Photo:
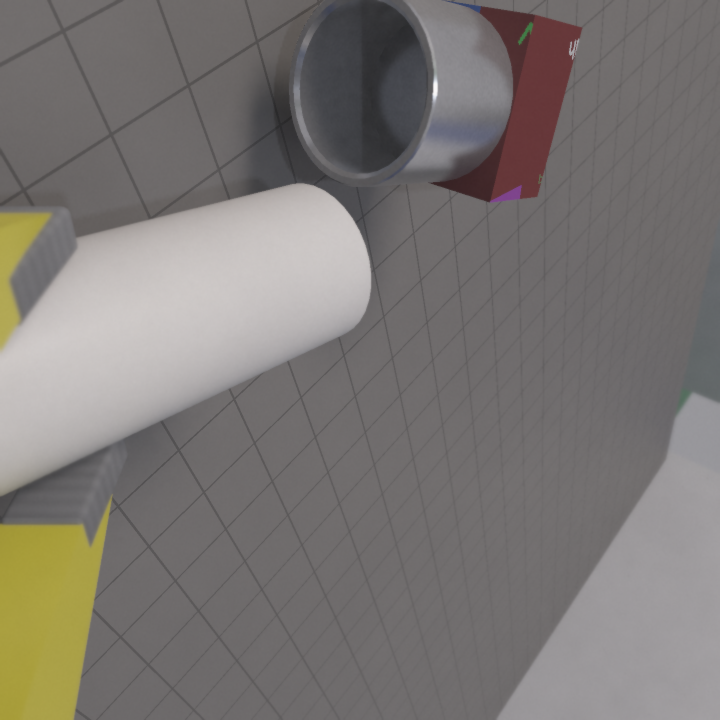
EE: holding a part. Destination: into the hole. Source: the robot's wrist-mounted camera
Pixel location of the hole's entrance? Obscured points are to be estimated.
(356, 88)

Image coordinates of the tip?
(311, 262)

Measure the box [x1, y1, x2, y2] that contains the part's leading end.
[258, 184, 371, 337]

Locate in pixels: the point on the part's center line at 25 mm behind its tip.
(214, 297)

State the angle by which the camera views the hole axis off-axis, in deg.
40

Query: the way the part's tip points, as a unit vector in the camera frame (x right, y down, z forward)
[0.65, -0.34, 0.68]

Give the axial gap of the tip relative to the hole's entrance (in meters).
0.018

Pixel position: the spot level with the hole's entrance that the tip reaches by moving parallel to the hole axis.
(366, 252)

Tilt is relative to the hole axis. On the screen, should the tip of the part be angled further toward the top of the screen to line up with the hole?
No

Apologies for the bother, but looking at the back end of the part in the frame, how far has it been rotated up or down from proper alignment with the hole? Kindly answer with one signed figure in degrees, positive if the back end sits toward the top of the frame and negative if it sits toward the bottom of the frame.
-8°

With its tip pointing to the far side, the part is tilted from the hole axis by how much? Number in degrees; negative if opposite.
-2

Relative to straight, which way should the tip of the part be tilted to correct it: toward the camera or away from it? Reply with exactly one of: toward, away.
away
